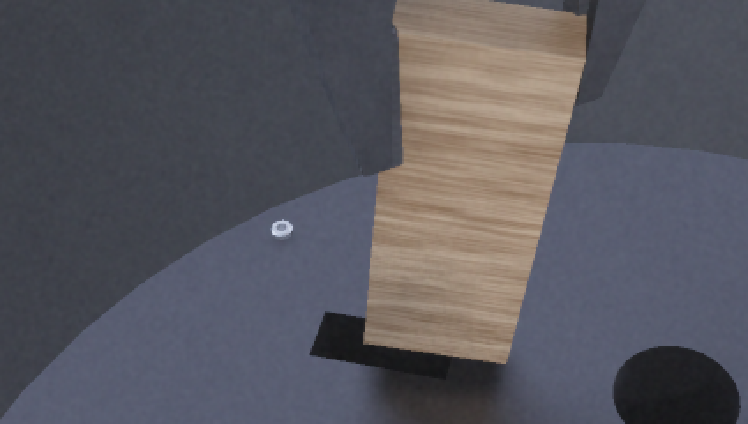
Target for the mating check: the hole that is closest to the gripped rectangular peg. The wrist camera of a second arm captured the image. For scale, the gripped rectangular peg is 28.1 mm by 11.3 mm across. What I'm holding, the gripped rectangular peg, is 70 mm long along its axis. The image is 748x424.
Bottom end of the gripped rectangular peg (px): (437, 331)
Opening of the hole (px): (383, 344)
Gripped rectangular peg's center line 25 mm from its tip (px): (453, 242)
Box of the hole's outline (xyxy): [309, 311, 457, 379]
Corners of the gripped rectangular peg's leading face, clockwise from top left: (371, 300), (509, 320), (506, 364), (363, 343)
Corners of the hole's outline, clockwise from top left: (325, 311), (457, 334), (445, 379), (309, 355)
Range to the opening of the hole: 21.6 cm
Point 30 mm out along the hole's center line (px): (376, 245)
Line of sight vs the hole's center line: 36.8°
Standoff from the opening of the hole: 6.8 mm
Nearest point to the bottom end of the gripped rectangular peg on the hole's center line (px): (382, 324)
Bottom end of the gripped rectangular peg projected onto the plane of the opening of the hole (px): (437, 352)
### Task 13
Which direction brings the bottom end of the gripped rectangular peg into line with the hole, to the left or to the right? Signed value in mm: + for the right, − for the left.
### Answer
-11.0
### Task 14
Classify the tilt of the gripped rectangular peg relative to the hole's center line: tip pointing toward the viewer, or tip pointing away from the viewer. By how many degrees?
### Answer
Toward, 2.6°
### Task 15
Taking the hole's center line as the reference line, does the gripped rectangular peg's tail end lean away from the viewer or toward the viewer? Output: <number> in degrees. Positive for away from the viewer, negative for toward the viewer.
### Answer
+2.6
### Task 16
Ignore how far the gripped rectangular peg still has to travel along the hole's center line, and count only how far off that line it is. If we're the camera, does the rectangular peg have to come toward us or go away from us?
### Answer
away from us
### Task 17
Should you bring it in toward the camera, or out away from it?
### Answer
Out away from it
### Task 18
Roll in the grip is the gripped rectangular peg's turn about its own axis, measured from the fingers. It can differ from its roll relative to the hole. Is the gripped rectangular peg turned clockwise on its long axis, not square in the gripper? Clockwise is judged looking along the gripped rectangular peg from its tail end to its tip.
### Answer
Yes
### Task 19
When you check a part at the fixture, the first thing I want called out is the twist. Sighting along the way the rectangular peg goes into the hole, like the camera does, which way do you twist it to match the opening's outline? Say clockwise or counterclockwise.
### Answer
clockwise
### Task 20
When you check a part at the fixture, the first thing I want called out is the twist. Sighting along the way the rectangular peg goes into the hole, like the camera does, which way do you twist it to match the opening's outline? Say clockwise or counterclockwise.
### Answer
clockwise
